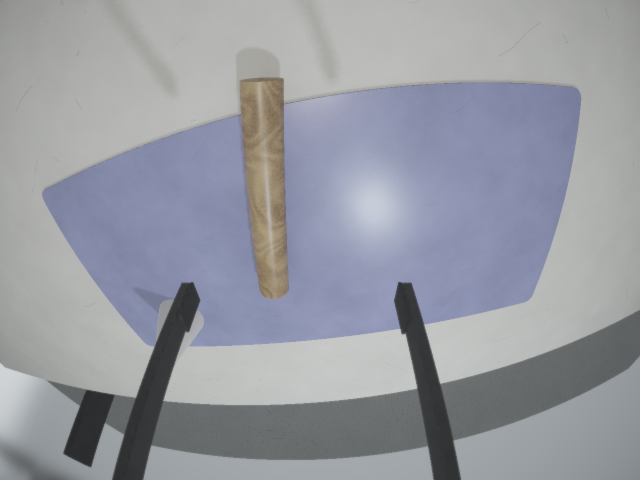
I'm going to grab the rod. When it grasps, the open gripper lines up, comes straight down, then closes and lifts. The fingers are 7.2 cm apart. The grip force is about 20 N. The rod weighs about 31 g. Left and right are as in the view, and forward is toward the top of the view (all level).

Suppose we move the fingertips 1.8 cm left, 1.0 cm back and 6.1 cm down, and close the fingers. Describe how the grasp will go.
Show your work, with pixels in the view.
Open fingertips: [205, 222] and [336, 220]
Their height above the table: 2.8 cm
Way in: clear.
Between the pads: nothing. They close 0.6 cm short of it.
Answer: The fingers miss it, and close on air.

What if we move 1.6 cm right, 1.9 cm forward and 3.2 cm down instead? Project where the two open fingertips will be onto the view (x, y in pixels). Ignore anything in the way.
[247, 202] and [424, 201]

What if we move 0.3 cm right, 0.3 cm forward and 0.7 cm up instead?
[198, 300] and [410, 300]
